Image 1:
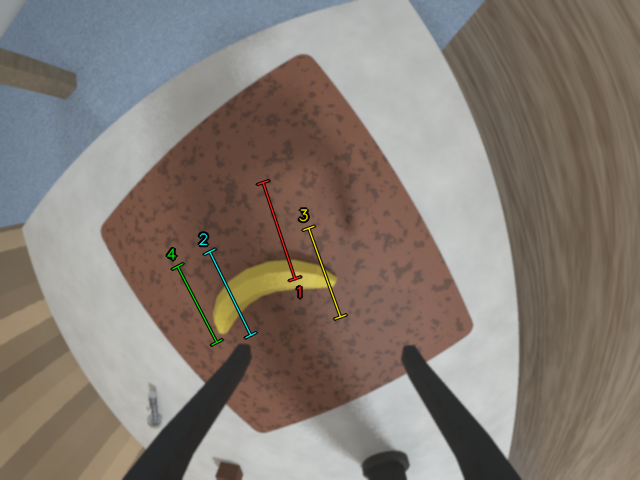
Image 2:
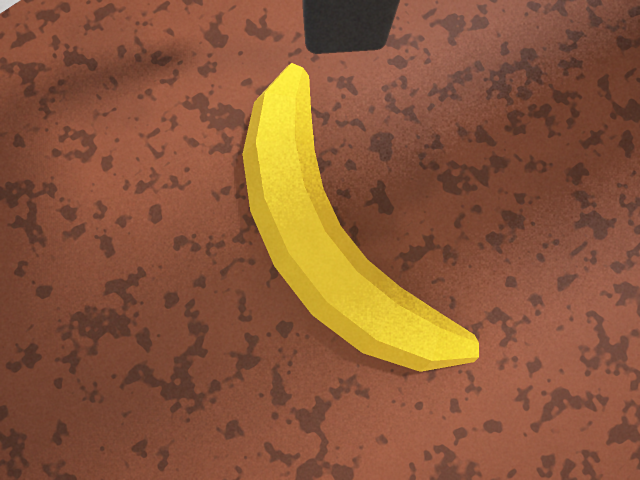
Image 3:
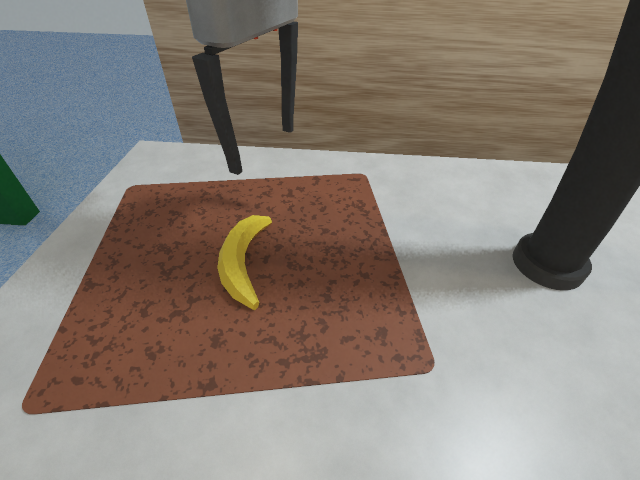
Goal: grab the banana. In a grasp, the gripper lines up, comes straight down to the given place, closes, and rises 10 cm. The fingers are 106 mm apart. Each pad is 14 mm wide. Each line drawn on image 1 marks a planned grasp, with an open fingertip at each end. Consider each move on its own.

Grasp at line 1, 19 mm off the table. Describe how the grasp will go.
A finger hits the banana on the way in.

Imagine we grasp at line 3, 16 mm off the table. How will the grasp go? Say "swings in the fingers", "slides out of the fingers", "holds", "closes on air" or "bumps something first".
slides out of the fingers

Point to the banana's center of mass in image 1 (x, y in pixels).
[258, 289]
